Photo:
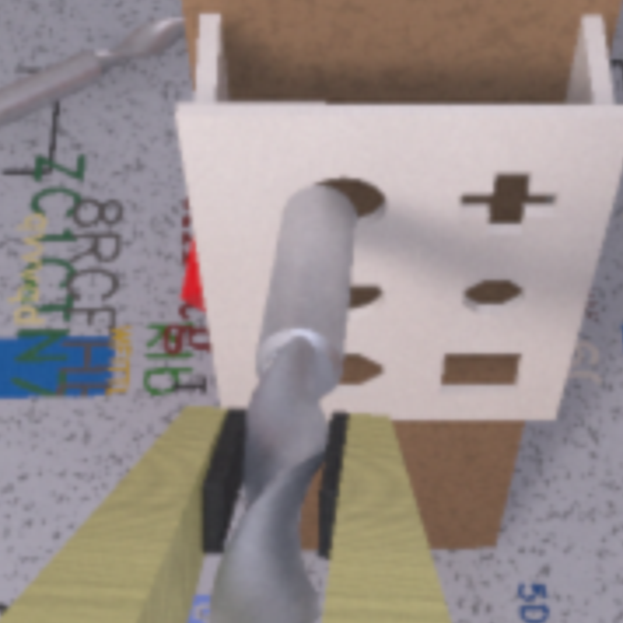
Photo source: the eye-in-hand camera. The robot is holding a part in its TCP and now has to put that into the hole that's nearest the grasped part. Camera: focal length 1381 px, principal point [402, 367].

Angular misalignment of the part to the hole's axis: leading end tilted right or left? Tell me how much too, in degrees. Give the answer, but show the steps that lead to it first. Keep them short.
Leading end at [320, 215]
50 mm back along its center line: [292, 408]
If it were straight, that would be at [318, 513]
The difference has a component of 23.4 px left
At about 7.79 px/mm, that's 23.4 / 7.79 = 3.0 mm
Its tail end leans asin(3.0 / 50) = 3° that way, so its leading end points right
Answer: right, 3°

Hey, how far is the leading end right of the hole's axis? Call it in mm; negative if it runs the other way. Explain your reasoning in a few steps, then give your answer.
Leading end at [320, 215], hole at [343, 205]
Gap along the axis ≈ 2.0 mm
Pushed straight in, it lands at [320, 205]
Its miss has a component of 23.6 px left
Scale that way ≈ 6.51 px/mm
Offset = 23.6 / 6.51 = 3.6 mm
Answer: -3.6

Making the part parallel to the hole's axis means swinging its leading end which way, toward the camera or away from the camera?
toward

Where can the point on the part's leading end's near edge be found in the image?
[320, 189]

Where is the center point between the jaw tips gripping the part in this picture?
[288, 439]

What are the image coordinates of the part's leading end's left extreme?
[290, 214]

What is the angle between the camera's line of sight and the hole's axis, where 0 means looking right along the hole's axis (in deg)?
52°

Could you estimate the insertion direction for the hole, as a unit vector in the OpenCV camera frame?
[-0.03, -0.86, 0.52]

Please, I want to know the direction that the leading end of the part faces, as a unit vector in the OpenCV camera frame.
[0.02, -0.57, 0.82]

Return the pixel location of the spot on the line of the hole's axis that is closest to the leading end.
[343, 215]
